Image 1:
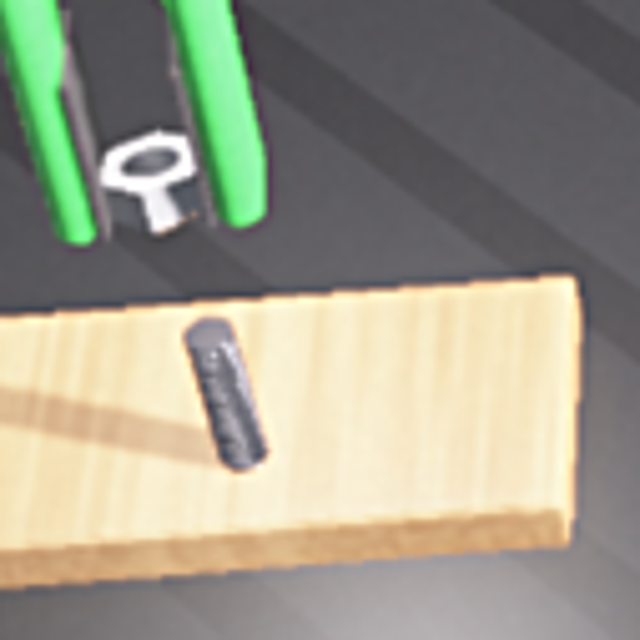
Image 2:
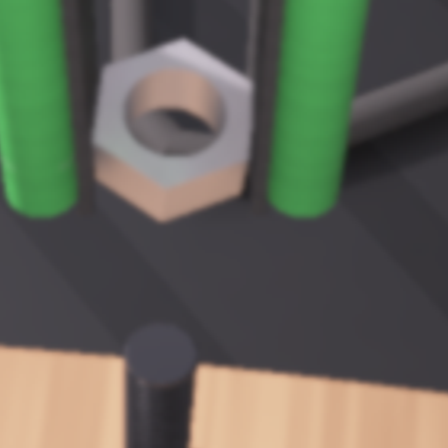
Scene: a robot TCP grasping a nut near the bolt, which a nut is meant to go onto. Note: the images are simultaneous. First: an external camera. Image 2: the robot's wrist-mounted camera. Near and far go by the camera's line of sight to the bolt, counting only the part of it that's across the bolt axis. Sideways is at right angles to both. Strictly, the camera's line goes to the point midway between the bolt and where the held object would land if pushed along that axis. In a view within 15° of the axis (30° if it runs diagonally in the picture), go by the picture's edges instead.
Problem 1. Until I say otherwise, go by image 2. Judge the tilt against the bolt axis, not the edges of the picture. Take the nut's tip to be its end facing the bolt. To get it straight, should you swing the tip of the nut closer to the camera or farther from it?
closer
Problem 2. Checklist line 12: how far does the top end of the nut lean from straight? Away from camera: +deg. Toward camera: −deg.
-11°
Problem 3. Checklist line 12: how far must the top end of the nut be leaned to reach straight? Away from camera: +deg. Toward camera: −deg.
11°
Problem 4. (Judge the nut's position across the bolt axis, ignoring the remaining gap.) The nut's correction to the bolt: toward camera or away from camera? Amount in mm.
Toward camera, 3.9 mm.
